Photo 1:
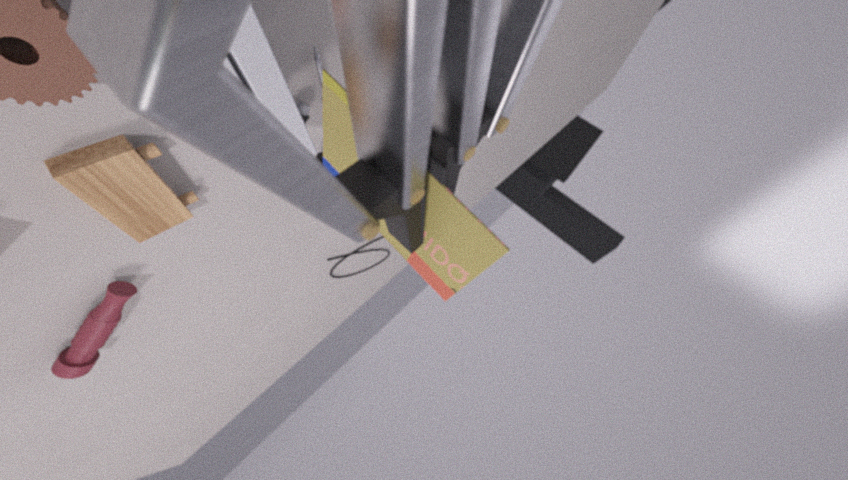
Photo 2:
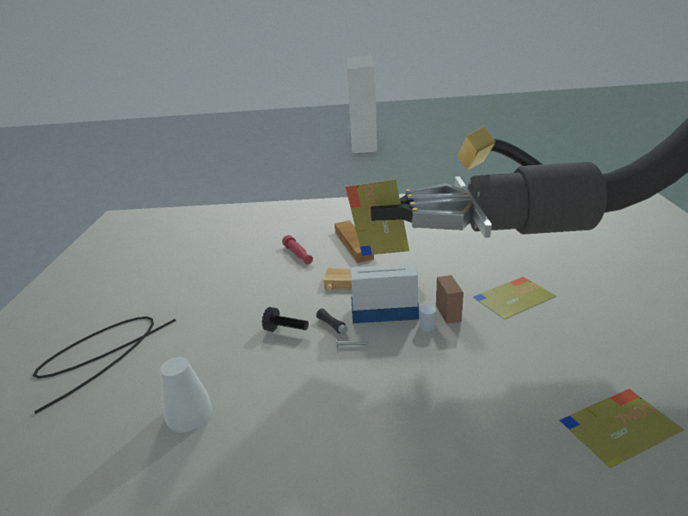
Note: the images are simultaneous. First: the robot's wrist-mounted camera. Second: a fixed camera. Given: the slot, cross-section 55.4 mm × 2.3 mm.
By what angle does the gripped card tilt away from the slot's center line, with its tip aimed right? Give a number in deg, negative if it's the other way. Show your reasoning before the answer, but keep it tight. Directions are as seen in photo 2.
Tip at [385, 253]
50 mm back along its center line: [376, 213]
If it were straight, that would be at [384, 212]
The difference has a component of 7.7 px left
At about 0.94 px/mm, that's 7.7 / 0.94 = 8.2 mm
Its tail end leans asin(8.2 / 50) = 9° that way, so its tip points right
Final answer: +9
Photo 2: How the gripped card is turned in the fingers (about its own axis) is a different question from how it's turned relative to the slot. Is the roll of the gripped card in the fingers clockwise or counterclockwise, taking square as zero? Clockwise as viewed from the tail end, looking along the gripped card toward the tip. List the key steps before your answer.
Across its tip, its midline runs from [363, 255] to [408, 251]
Square in the fingers, that would run from [363, 258] to [408, 248]
So it's rolled about 13° clockwise
Final answer: clockwise
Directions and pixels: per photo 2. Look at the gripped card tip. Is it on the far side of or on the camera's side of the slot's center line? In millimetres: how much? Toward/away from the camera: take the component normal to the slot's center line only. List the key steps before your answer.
Photo 2: tip at [385, 253], slot at [381, 270]
Photo 1: tip at [323, 130], slot at [265, 115]
Let g be the gap along the axis, d the offset away from photo 2's camera, and s the offset to the right in photo 2
s ≈ 5.4 mm
In photo 2 it looks 19.3 mm out along the axis: 0.85 g + 0.52 d = 19.3
In photo 1 it looks -12.4 mm across the axis (down is positive): 0.94 d - 0.34 s = -12.4
Solving: g = 29.6 mm, d = -11.2 mm
Final answer: camera's side, 11.2 mm
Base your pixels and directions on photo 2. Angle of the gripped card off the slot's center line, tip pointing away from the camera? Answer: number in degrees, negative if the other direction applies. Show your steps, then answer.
If it were straight, the gripped card would be seen about 60° from end-on
It's seen about 60° from end-on
Its tail end leans 60 - 60 = 0°
Final answer: 0
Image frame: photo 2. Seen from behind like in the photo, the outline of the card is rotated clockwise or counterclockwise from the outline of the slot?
clockwise
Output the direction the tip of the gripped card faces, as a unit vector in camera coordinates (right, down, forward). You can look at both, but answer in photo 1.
[-0.69, -0.71, 0.15]
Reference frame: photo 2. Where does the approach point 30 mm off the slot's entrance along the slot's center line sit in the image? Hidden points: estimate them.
[380, 248]
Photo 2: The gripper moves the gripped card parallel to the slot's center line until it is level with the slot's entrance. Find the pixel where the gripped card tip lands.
[386, 275]
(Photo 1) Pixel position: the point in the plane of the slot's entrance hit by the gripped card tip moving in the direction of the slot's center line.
[283, 94]
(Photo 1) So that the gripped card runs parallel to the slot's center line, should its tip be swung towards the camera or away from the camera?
away
